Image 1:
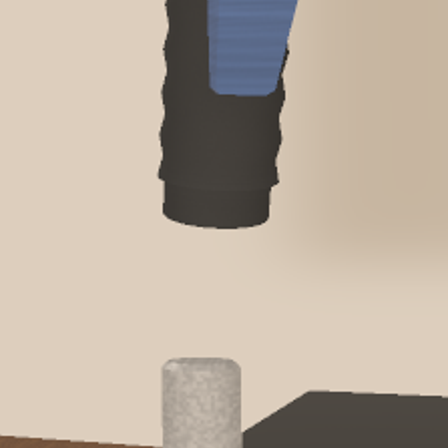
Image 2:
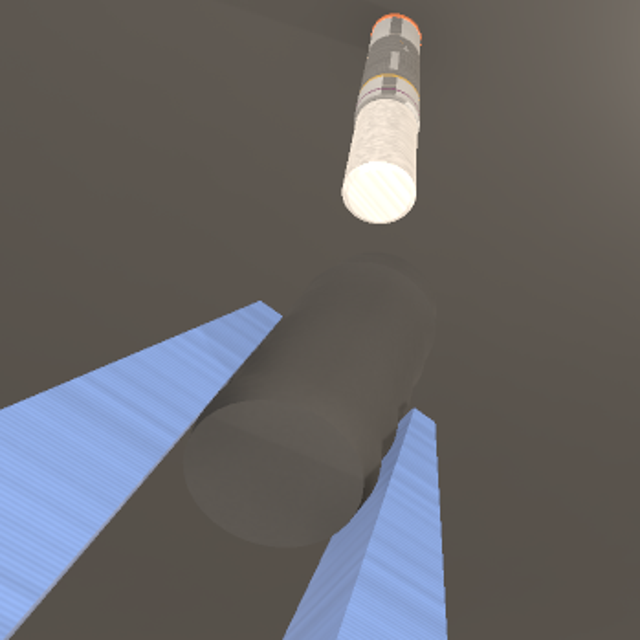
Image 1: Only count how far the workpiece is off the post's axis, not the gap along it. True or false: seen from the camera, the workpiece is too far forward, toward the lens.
False
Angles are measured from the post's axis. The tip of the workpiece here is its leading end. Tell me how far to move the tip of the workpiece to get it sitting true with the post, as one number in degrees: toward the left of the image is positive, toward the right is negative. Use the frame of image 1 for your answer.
-4°
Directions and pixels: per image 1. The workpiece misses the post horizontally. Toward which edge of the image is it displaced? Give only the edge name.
right
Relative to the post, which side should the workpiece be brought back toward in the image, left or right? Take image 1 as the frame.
Left
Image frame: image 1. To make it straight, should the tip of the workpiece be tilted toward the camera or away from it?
The tip should be tilted 16° toward the camera.
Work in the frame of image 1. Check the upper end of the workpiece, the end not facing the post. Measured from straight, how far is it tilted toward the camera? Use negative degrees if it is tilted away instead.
16°
